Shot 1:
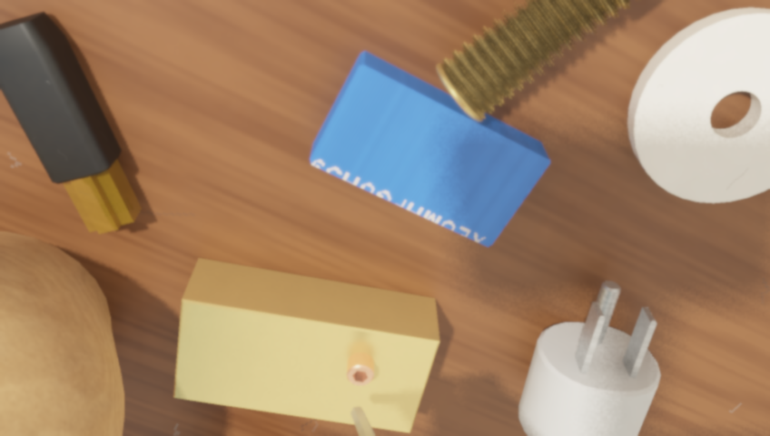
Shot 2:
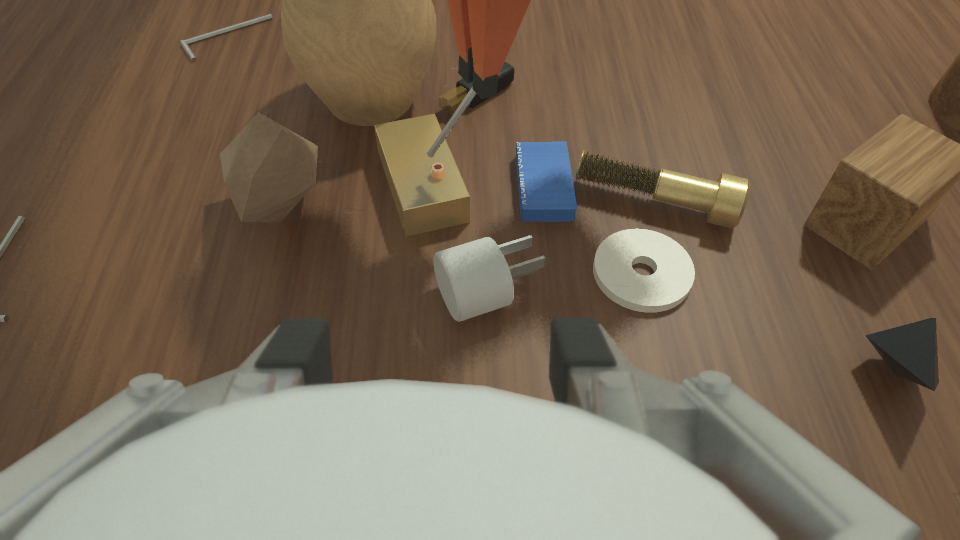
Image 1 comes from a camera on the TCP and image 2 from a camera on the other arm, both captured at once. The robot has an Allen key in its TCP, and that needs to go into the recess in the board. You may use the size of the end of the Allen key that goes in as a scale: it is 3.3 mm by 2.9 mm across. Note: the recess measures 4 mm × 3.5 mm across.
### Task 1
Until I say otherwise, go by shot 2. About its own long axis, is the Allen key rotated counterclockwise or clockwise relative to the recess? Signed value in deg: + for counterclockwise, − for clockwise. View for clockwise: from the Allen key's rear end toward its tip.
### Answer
12
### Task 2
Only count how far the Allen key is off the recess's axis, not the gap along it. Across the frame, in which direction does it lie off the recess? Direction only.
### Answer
left
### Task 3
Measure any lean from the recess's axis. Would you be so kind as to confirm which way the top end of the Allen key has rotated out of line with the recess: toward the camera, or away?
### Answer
Away
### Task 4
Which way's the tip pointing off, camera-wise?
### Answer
Toward the camera.
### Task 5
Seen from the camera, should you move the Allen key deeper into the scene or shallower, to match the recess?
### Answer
Deeper
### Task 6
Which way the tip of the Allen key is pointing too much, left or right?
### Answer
It points too much to the left.
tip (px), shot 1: (357, 412)
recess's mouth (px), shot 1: (360, 376)
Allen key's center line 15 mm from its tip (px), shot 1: (363, 427)
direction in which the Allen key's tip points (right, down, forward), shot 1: [-0.14, 0.04, 0.99]
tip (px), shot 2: (429, 155)
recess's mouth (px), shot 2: (438, 166)
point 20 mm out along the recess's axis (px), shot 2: (436, 134)
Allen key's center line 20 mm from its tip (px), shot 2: (451, 123)
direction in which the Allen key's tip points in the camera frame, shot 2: [-0.54, 0.63, 0.56]
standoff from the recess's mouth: 8.4 mm
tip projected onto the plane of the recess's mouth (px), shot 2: (430, 168)
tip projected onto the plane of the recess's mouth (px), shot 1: (358, 387)
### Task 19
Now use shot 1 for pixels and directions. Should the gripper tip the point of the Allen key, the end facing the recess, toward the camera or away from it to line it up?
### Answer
Toward the camera
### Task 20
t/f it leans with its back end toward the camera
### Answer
true
